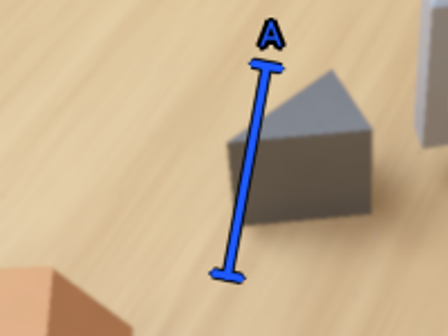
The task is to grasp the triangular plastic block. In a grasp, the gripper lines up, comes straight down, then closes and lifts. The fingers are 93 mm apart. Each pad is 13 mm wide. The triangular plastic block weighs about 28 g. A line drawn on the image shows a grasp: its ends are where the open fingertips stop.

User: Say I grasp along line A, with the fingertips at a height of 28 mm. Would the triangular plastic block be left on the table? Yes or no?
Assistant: No
